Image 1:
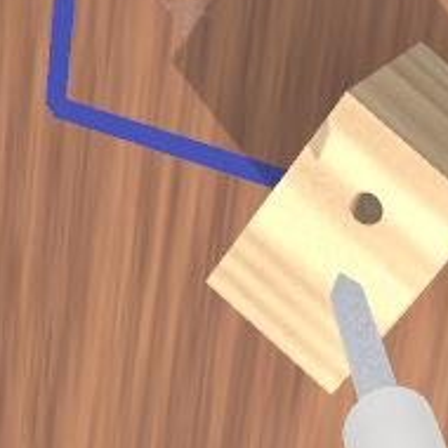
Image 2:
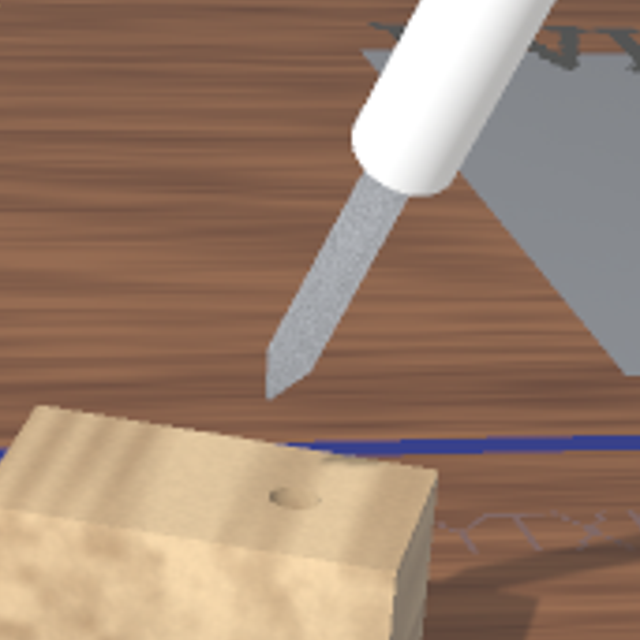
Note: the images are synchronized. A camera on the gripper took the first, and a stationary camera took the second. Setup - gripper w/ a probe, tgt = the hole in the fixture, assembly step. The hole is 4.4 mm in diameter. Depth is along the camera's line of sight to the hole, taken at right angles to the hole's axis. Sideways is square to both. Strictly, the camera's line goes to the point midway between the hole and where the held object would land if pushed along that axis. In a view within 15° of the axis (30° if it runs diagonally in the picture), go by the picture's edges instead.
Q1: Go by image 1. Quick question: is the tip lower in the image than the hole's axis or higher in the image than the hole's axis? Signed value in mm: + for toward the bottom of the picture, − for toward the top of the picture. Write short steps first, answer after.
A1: Tip at (340, 274), hole at (366, 208)
Gap along the axis ≈ 10.3 mm
Pushed straight in, it lands at (377, 239)
Its miss has a component of 30.3 px toward the bottom of the picture
Scale that way ≈ 8.21 px/mm
Offset = 30.3 / 8.21 = 3.7 mm
Answer: 3.7
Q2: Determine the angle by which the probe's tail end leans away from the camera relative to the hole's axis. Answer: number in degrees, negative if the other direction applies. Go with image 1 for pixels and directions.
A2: -25
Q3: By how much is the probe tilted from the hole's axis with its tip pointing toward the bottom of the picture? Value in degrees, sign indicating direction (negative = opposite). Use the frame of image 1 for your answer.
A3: -23
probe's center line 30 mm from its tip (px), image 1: (382, 407)
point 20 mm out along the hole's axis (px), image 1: (288, 276)
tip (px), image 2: (268, 396)
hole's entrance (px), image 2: (295, 498)
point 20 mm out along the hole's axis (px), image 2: (313, 276)
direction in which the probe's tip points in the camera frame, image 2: [-0.44, 0.45, 0.78]
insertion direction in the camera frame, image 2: [-0.16, 0.86, 0.49]
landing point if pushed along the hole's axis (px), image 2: (259, 509)
